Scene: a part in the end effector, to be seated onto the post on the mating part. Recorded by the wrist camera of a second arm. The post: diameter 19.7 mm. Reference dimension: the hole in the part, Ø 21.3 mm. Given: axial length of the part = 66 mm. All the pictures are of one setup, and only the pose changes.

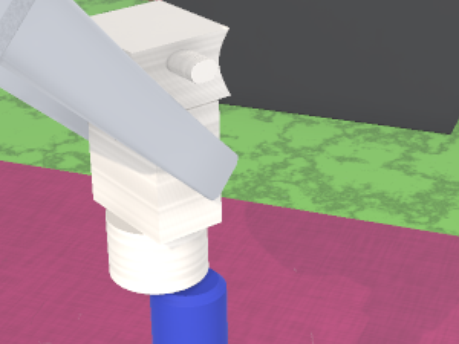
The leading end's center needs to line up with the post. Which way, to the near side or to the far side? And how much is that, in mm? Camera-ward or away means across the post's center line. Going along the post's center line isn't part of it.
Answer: Near side, 3.7 mm

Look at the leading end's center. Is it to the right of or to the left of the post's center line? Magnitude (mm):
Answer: Left, 7.1 mm

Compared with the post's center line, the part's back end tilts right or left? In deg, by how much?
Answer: 0°

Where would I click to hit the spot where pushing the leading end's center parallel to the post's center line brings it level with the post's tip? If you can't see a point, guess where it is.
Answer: (159, 273)

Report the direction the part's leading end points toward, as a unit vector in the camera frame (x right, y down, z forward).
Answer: [0.02, 0.92, 0.40]

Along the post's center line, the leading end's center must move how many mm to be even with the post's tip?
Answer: 1.5 mm

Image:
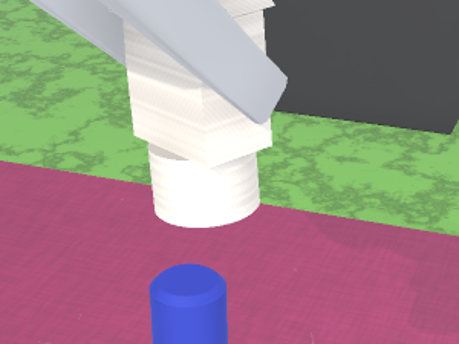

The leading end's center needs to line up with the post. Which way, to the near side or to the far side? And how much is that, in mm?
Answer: Far side, 6.3 mm

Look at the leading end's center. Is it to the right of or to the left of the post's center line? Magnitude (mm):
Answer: Right, 5.5 mm

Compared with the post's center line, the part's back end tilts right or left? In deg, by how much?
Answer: Left, 3°

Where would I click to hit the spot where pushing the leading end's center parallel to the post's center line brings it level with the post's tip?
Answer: (210, 291)

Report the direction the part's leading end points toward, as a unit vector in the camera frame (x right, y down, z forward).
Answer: [0.08, 0.93, 0.35]

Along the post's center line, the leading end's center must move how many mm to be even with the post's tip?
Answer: 24.3 mm

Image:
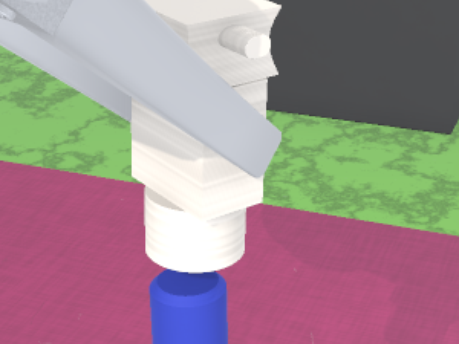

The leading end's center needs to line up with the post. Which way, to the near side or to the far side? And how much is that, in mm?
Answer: Near side, 3.8 mm

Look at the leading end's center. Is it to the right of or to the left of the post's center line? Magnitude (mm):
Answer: Right, 2.1 mm

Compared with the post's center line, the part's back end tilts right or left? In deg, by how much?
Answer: Right, 3°

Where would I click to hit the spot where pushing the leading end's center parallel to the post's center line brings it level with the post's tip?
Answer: (195, 271)

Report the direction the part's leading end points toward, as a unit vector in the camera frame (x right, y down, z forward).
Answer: [-0.02, 0.92, 0.39]

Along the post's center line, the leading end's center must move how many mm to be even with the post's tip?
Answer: 6.9 mm

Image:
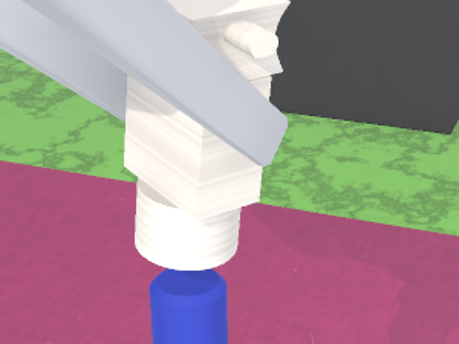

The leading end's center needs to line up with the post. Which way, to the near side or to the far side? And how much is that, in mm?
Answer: Far side, 3.9 mm

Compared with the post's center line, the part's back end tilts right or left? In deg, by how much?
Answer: Right, 5°

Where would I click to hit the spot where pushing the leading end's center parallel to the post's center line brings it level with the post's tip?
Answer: (187, 287)

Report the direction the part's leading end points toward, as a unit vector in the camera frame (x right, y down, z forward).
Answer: [-0.07, 0.90, 0.43]

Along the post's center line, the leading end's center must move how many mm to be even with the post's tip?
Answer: 12.8 mm

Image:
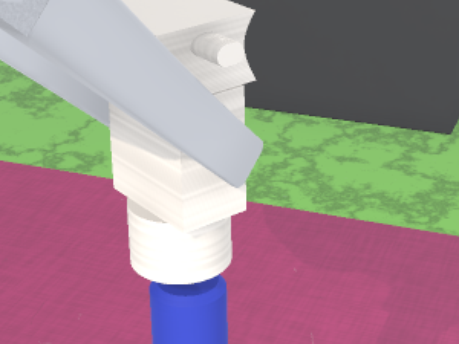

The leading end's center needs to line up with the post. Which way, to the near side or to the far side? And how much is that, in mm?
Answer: Far side, 1.3 mm

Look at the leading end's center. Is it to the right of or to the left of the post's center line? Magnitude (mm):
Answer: Left, 1.4 mm

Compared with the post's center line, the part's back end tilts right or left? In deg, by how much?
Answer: 0°

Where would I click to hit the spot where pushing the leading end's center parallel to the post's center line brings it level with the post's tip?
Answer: (182, 282)

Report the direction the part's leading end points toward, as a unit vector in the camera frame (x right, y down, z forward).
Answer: [0.02, 0.92, 0.40]

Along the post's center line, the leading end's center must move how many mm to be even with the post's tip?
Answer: 7.0 mm

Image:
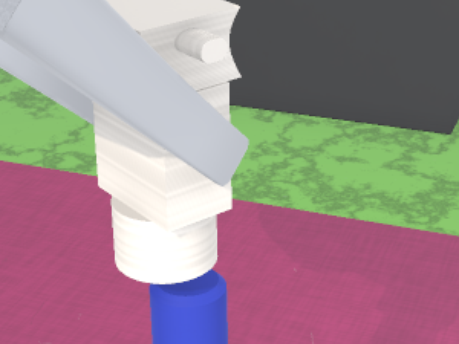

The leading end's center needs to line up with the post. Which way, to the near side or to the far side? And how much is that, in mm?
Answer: Far side, 3.9 mm

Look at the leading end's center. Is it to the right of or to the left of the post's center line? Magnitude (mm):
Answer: Left, 5.1 mm

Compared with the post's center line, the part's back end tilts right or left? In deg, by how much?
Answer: 0°

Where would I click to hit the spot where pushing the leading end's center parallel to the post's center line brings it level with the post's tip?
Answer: (168, 288)

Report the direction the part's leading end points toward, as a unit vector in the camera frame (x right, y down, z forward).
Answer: [0.02, 0.92, 0.40]

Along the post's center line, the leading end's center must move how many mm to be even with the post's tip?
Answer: 8.9 mm

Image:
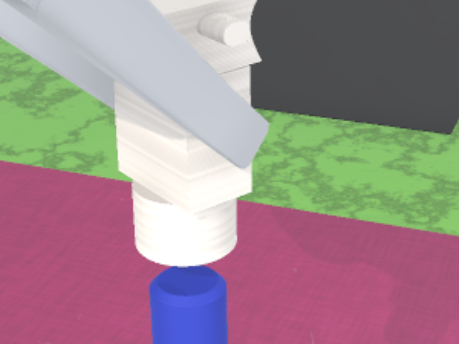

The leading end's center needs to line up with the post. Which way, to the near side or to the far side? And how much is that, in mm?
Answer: 0.0 mm

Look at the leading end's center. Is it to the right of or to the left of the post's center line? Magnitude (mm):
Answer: 0.0 mm

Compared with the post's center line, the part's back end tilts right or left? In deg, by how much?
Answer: 0°

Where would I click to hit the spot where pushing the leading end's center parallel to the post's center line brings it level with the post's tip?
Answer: (187, 279)

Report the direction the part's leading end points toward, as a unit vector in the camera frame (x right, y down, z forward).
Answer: [0.02, 0.92, 0.40]

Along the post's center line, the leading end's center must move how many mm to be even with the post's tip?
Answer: 11.1 mm
